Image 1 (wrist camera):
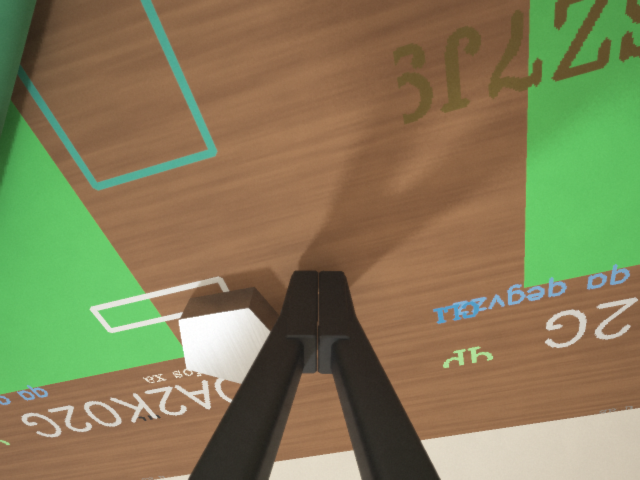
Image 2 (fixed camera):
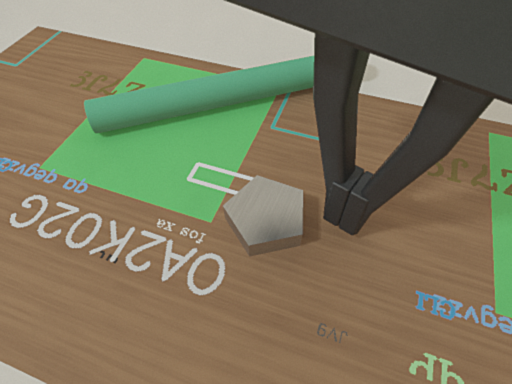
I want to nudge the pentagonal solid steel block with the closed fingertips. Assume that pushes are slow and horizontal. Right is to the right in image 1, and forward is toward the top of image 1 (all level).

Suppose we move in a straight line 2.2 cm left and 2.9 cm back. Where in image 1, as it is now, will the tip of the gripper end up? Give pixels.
(266, 342)

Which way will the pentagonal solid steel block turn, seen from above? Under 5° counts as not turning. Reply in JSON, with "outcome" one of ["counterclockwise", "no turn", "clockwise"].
{"outcome": "clockwise"}
